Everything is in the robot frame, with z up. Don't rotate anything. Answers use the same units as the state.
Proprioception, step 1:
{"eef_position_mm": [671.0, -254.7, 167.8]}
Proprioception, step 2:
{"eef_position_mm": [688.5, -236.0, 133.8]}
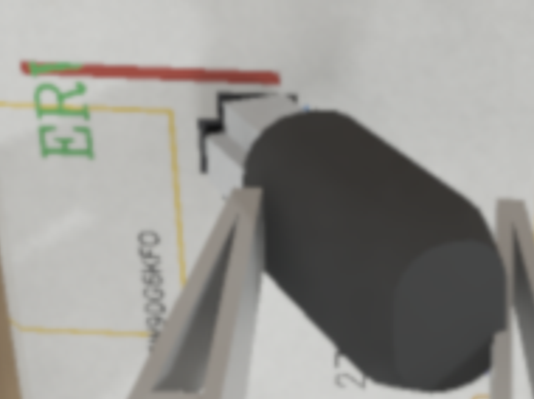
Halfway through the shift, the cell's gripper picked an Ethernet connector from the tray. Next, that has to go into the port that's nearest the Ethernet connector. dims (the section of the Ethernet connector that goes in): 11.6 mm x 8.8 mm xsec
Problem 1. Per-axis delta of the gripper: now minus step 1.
[17.5, 18.7, -34.0]
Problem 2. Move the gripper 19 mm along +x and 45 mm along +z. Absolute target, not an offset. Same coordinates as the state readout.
[707.5, -236.0, 178.8]
